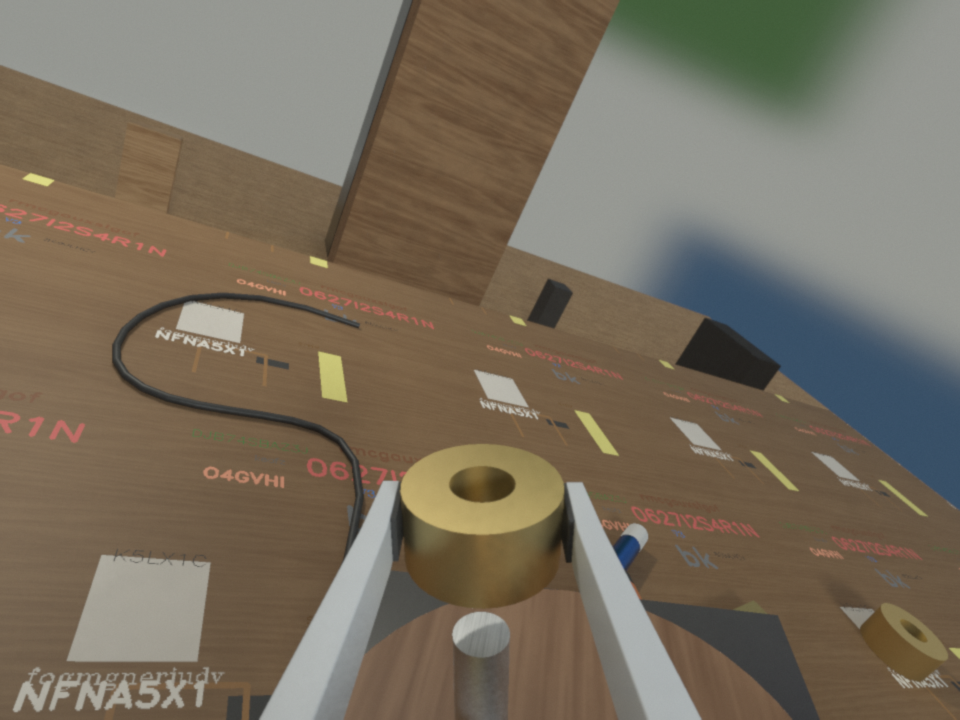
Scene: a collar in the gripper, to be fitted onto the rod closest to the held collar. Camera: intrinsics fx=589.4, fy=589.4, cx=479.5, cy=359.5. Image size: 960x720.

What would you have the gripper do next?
It's lined up and straight, so push it straight on.
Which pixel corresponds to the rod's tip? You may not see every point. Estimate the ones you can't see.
x=481, y=633
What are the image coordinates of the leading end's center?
x=482, y=551
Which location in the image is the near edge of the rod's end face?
x=481, y=657
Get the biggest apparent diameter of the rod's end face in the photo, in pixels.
57
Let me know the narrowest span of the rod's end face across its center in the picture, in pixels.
45
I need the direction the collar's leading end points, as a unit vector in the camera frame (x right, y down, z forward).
[0.00, 0.94, 0.35]
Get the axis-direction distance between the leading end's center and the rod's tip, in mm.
29.2
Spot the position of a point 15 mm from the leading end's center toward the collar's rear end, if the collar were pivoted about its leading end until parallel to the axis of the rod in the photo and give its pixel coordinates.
x=482, y=505
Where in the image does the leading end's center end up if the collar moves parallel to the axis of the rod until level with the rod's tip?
x=482, y=633
